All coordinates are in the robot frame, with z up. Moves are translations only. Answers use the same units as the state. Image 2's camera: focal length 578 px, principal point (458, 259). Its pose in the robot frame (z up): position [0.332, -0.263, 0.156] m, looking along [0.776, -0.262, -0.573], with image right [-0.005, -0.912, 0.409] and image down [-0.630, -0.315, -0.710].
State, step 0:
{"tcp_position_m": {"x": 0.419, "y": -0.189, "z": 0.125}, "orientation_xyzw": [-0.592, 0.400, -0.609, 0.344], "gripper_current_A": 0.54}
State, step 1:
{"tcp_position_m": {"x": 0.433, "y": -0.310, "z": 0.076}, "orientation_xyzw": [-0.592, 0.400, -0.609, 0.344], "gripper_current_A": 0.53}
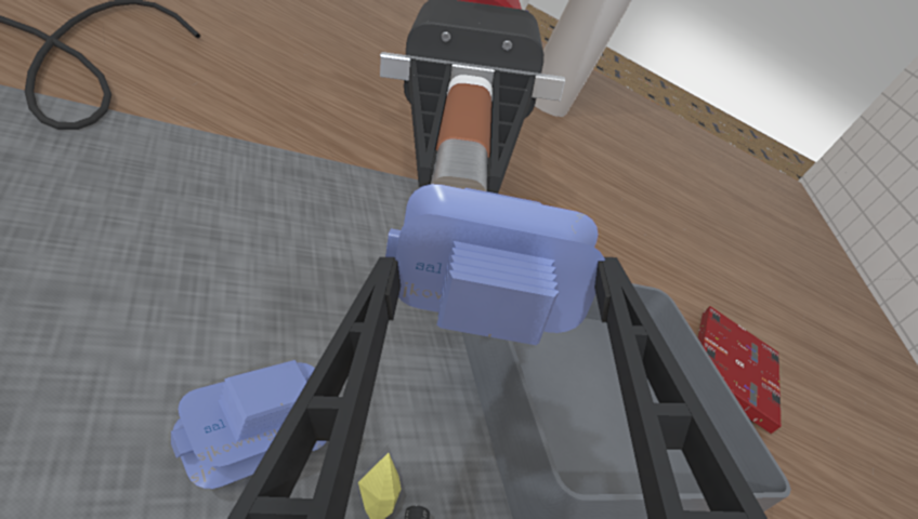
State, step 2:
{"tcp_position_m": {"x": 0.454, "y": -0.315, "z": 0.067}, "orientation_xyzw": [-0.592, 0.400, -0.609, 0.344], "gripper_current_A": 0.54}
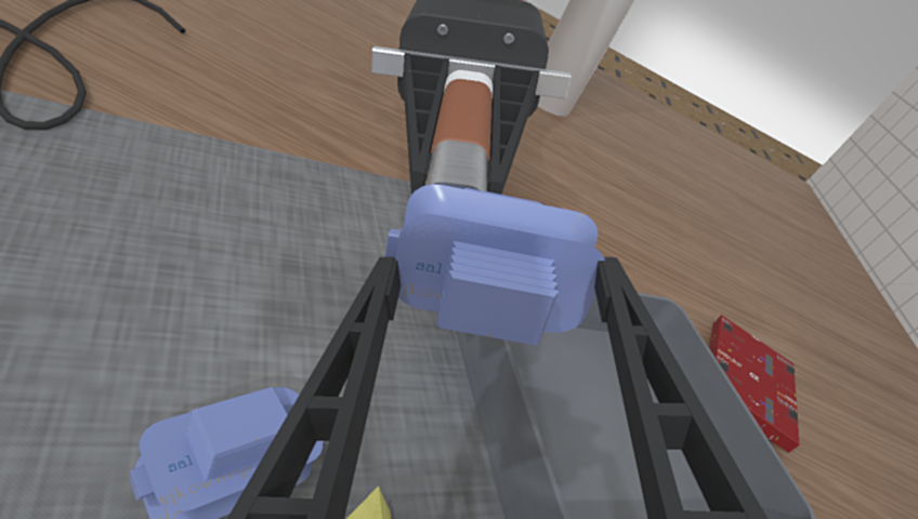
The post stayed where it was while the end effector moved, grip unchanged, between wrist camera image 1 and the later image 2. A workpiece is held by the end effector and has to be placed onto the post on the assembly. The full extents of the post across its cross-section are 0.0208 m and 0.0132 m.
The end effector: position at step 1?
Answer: {"x": 0.433, "y": -0.310, "z": 0.076}
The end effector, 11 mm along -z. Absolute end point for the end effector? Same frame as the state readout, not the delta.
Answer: {"x": 0.454, "y": -0.315, "z": 0.056}
